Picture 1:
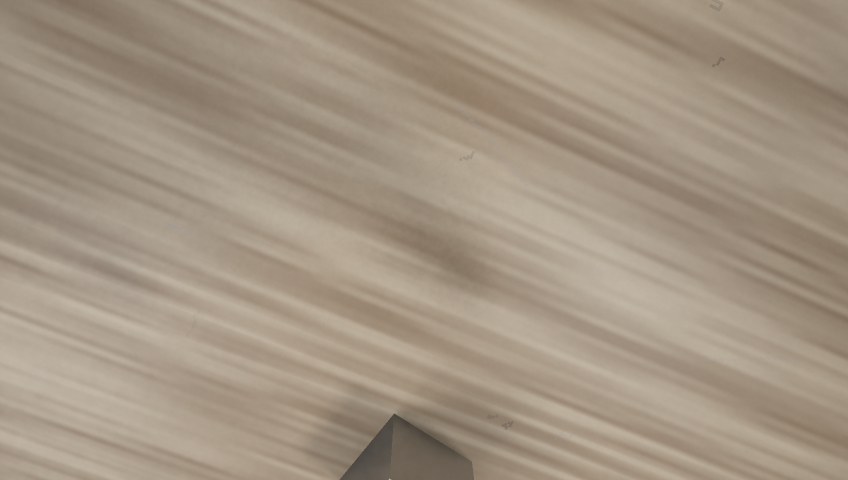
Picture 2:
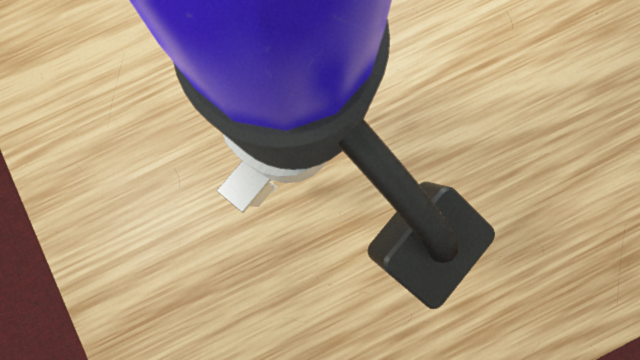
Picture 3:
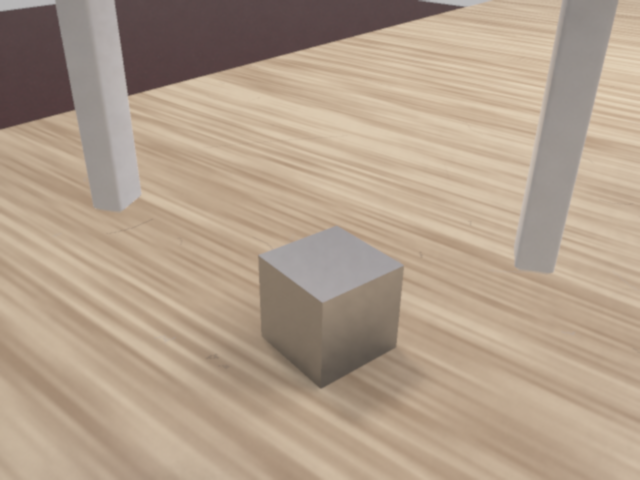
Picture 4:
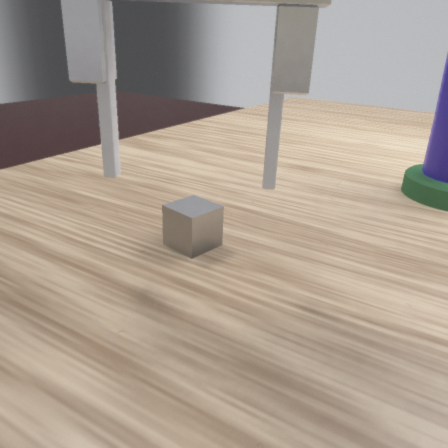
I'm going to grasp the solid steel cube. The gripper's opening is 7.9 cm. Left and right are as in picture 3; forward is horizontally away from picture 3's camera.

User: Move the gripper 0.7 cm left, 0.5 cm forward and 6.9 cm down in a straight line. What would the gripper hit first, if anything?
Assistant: The table
